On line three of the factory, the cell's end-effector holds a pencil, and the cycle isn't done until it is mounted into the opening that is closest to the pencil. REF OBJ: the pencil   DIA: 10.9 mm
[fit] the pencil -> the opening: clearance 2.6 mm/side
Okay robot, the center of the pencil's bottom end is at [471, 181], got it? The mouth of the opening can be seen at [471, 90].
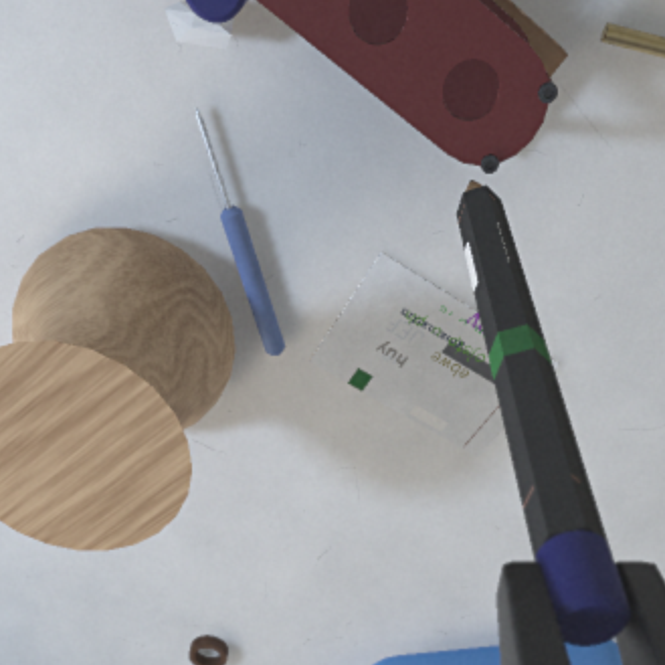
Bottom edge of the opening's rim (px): [468, 121]
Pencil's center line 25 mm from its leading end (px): [484, 229]
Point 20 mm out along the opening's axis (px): [476, 109]
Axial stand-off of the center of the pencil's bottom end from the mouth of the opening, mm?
Hard to tell from nearly end-on: about 35 to 64 mm. A look from the side would help.
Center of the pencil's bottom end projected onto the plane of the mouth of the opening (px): [460, 129]
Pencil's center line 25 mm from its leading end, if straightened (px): [479, 217]
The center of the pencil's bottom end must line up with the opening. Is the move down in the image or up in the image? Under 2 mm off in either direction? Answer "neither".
Up
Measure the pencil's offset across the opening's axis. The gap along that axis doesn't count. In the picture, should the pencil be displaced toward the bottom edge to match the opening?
No
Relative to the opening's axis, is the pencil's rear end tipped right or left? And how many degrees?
3.3° right
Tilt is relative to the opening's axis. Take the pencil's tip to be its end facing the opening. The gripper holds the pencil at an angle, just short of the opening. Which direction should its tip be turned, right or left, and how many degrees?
Right, 3.3 degrees
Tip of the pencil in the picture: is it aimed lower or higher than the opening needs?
higher
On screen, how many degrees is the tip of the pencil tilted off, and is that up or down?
6.3°, up
